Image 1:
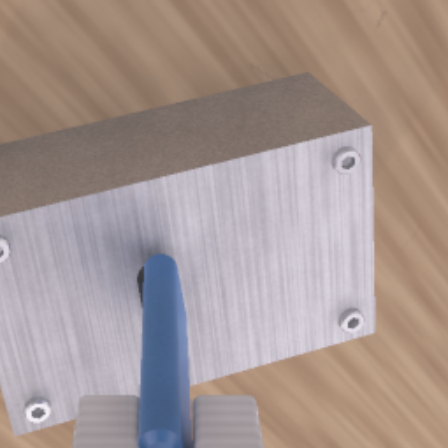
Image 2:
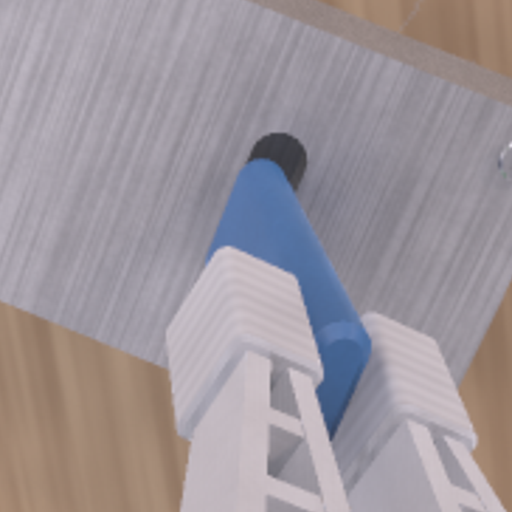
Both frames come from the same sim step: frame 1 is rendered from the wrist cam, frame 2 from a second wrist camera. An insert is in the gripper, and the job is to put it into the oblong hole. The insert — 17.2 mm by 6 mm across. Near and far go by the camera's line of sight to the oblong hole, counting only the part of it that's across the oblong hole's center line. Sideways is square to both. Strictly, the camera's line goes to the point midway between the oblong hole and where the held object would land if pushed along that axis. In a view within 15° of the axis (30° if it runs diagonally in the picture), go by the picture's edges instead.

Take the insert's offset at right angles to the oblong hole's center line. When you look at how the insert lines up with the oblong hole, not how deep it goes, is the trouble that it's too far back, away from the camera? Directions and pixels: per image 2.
Yes
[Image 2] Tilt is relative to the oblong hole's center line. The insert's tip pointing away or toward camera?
toward
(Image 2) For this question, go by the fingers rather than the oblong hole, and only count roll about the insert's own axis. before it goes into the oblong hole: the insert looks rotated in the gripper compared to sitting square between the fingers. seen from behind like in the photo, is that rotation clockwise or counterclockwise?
counterclockwise
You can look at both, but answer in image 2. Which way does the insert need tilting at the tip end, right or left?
Right
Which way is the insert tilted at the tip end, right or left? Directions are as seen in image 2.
Left
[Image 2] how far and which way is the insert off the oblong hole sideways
1.7 mm left
